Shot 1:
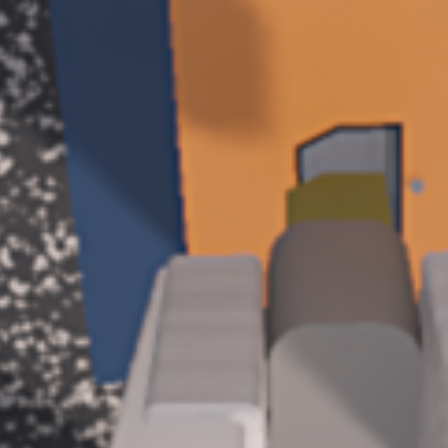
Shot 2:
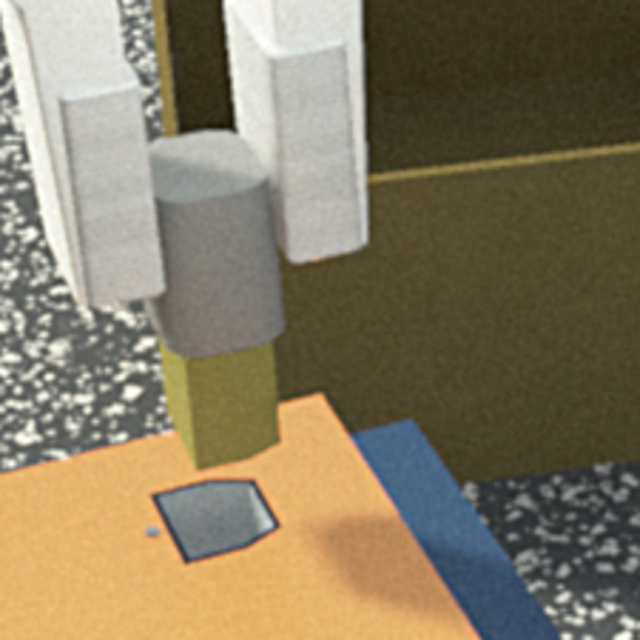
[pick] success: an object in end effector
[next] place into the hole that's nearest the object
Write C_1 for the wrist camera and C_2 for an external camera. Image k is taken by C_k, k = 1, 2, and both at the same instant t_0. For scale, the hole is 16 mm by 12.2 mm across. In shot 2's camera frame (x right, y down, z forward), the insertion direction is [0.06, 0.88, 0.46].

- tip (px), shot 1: (334, 229)
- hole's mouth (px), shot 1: (349, 187)
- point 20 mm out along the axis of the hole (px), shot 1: (358, 255)
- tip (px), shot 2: (226, 433)
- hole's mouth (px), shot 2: (217, 515)
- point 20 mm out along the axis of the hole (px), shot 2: (201, 386)
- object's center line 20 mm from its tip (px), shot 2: (212, 298)
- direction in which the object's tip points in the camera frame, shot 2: [0.05, 0.89, 0.45]
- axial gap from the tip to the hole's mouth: 12.0 mm
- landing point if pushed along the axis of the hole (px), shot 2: (235, 509)
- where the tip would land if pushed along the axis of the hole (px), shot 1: (330, 191)
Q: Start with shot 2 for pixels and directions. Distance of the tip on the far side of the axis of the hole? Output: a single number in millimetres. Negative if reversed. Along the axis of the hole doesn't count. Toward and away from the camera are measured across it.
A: 0.9
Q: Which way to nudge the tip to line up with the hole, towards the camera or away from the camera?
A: towards
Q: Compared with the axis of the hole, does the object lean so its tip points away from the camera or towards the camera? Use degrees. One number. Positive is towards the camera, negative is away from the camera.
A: 1
